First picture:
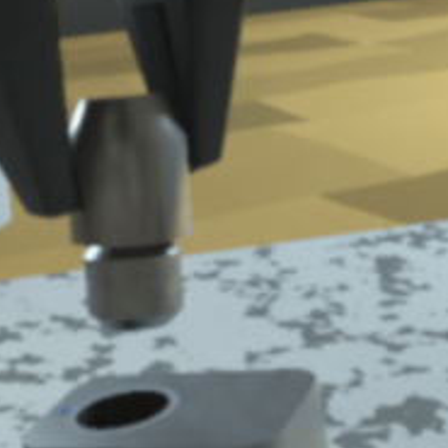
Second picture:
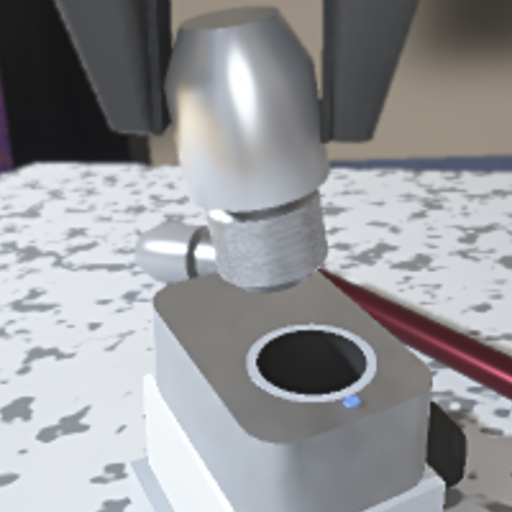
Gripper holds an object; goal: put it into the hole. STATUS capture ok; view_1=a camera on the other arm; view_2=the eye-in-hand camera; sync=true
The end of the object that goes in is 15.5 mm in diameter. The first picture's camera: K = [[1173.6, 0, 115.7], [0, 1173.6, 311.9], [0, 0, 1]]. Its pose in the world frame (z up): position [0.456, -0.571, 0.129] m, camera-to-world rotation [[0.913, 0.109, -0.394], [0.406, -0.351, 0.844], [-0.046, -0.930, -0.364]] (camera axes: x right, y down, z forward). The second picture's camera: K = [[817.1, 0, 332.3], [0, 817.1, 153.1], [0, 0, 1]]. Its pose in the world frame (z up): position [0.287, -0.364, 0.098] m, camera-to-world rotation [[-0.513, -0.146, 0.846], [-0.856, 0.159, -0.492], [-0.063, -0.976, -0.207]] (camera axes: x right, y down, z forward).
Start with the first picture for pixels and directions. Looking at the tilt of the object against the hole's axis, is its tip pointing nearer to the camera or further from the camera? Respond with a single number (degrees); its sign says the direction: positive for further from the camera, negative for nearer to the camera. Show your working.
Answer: If it were straight, the object would be seen about 73° from end-on
It's seen about 78° from end-on
Its tail end leans 78 - 73 = 5° further from the camera, so its tip points nearer to the camera
Final answer: -5
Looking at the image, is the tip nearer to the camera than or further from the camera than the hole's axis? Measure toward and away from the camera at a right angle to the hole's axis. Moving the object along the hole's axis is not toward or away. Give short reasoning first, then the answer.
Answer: The first picture: tip at (137, 323), hole at (122, 409)
The second picture: tip at (275, 272), hole at (311, 360)
Let g be the gap along the axis, d the offset away from the first picture's camera, and s the offset to the right in the first picture
s ≈ 5.3 mm
In the first picture it looks 12.9 mm out along the axis: 0.93 g + 0.37 d - 0.01 s = 12.9
In the second picture it looks 11.8 mm out along the axis: 0.82 g - 0.49 d + 0.3 s = 11.8
Solving: g = 13.3 mm, d = 1.5 mm
Final answer: further
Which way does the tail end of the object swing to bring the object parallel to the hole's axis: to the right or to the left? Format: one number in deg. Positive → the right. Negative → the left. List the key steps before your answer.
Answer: Tip at (137, 323)
30 mm back along its center line: (123, 135)
If it were straight, that would be at (97, 141)
The difference has a component of 27.5 px to the right
At about 6.48 px/mm, that's 27.5 / 6.48 = 4.2 mm
Its tail end leans asin(4.2 / 30) = 8° that way, so its tip points to the left
Final answer: -8
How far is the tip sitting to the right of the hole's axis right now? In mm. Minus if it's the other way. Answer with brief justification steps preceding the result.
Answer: Tip at (137, 323), hole at (122, 409)
Gap along the axis ≈ 13.3 mm
Pushed straight in, it lands at (153, 399)
Its miss has a component of 32.5 px to the right
Scale that way ≈ 6.12 px/mm
Offset = 32.5 / 6.12 = 5.3 mm
Final answer: 5.3
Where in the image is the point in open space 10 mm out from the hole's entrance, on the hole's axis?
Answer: (109, 352)
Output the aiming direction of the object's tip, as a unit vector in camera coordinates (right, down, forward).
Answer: [0.07, 0.98, 0.20]
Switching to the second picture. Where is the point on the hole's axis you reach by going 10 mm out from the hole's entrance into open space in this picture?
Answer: (313, 299)
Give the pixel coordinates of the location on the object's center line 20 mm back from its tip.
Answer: (251, 138)
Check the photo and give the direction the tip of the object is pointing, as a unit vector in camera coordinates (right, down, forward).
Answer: [0.13, 0.93, 0.35]
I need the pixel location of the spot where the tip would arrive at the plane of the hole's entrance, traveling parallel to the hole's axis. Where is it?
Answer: (275, 353)
